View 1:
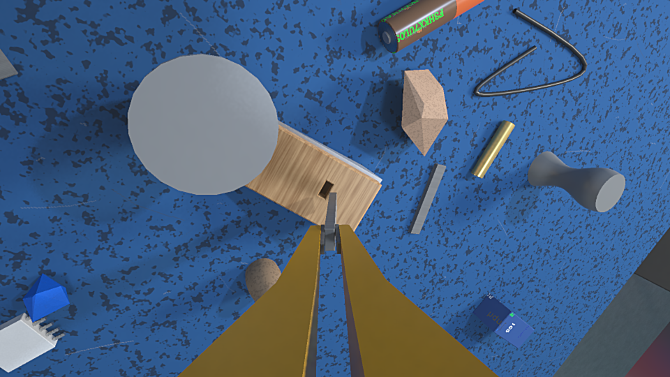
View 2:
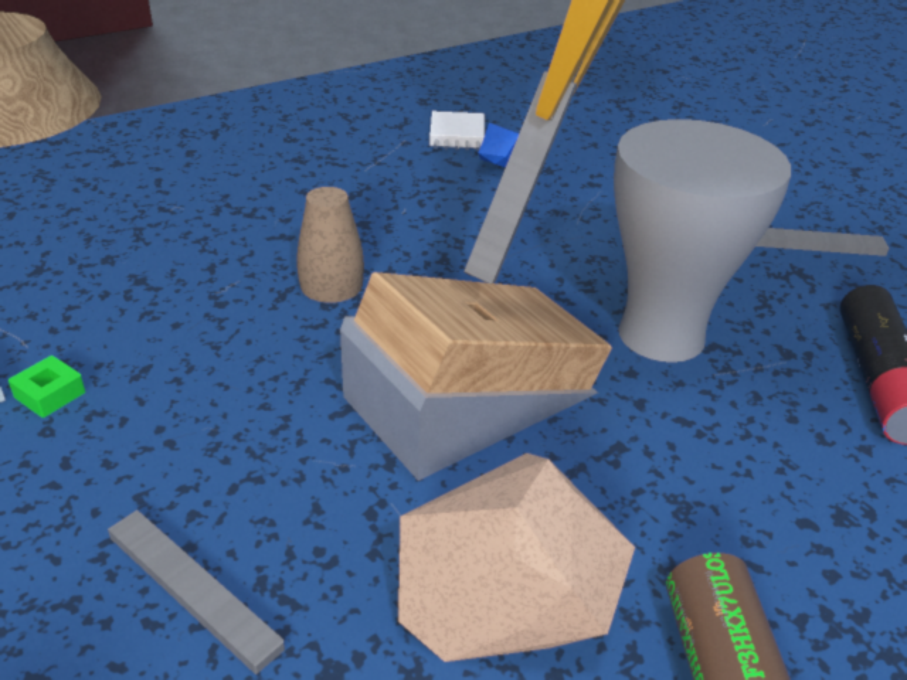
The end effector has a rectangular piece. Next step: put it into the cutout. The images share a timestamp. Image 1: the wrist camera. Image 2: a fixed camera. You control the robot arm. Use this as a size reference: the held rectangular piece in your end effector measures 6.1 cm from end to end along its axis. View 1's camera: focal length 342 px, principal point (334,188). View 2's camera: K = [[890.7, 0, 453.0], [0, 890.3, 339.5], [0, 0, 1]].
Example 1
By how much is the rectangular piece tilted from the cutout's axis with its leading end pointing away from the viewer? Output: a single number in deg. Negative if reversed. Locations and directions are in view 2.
-3
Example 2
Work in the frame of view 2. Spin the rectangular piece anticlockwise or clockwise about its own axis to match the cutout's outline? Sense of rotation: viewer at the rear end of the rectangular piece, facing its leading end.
Clockwise
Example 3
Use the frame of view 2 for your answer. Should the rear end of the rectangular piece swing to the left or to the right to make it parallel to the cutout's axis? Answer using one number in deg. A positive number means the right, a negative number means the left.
1
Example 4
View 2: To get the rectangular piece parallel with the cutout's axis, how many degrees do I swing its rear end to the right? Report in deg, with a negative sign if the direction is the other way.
1
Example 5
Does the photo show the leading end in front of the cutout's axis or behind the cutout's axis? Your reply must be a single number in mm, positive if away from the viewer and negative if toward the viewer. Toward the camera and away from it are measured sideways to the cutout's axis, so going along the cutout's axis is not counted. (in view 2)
-3.5
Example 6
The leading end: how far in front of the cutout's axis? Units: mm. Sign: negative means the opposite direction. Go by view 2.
3.5
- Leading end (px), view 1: (333,200)
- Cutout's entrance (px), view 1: (325,189)
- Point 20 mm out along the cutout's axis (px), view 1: (325,196)
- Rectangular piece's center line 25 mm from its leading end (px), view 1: (332,212)
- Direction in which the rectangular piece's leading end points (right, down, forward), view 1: [0.02, -0.22, 0.98]
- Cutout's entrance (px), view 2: (481,311)
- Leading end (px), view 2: (479,277)
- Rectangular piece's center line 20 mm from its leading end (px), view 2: (504,215)
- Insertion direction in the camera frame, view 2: [-0.37, 0.85, 0.37]
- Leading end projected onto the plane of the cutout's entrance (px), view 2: (465,308)
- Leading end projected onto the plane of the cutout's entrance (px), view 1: (333,196)
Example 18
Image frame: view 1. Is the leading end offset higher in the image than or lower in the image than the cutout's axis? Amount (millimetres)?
3.8 mm lower
